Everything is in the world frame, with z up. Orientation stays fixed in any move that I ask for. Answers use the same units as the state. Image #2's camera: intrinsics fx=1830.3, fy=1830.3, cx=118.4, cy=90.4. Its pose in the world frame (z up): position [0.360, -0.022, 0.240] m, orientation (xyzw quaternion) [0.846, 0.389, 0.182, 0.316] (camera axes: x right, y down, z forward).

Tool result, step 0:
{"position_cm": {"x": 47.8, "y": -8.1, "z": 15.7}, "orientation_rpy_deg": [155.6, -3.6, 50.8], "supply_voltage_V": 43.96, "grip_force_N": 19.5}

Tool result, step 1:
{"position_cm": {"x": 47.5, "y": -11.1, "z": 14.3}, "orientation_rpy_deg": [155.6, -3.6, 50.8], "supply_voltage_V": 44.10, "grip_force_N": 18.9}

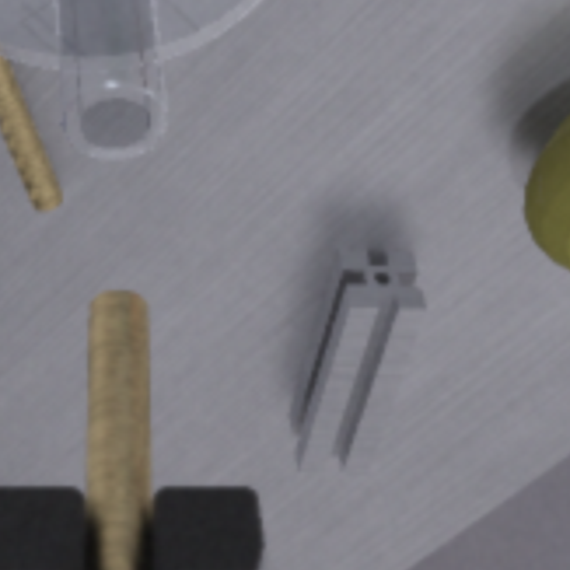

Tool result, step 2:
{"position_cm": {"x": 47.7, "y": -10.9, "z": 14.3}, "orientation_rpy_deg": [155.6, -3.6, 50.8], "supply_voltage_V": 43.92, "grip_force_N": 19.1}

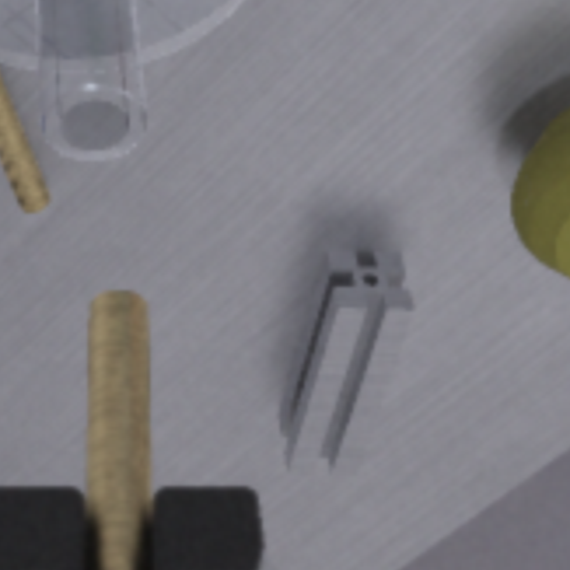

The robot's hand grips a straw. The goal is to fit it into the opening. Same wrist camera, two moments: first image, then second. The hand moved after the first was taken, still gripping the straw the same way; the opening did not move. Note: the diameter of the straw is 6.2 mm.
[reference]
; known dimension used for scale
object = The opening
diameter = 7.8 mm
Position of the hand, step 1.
{"x": 47.5, "y": -11.1, "z": 14.3}
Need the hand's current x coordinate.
47.7
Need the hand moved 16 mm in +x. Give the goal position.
{"x": 49.3, "y": -10.9, "z": 14.3}
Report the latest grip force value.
19.1 N
